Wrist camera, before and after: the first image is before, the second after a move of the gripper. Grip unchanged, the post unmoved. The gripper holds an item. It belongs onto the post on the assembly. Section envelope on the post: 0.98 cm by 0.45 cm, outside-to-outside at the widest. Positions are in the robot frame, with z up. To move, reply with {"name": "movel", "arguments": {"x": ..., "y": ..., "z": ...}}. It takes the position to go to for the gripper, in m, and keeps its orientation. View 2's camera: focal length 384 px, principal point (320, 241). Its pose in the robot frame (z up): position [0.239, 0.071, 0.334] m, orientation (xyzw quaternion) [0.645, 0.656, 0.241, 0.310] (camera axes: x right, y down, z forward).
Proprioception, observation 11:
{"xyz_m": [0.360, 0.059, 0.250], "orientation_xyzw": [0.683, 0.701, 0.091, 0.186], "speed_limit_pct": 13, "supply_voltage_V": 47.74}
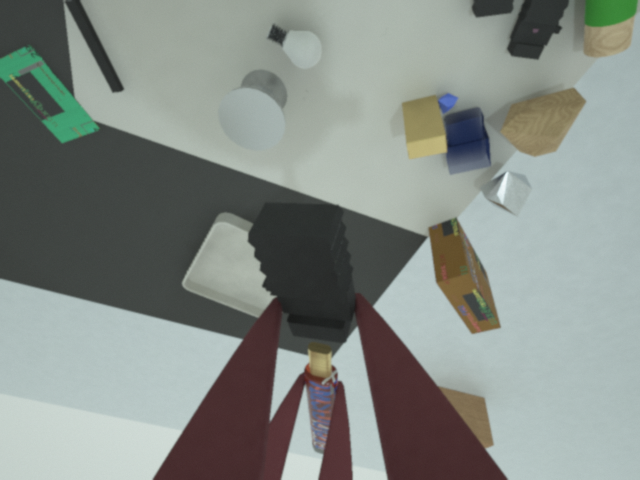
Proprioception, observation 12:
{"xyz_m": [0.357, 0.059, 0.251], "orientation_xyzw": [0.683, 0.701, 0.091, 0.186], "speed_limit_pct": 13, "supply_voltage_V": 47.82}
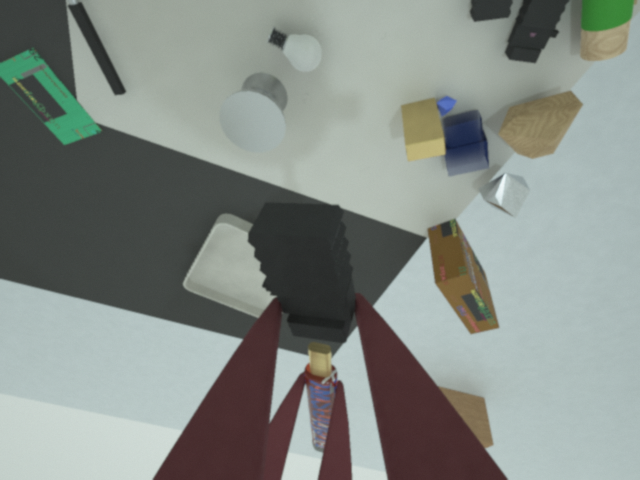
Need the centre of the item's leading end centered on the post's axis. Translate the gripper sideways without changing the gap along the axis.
{"name": "movel", "arguments": {"x": 0.357, "y": 0.057, "z": 0.251}}

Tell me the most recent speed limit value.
13%

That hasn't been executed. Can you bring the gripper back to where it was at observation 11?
{"name": "movel", "arguments": {"x": 0.360, "y": 0.059, "z": 0.250}}
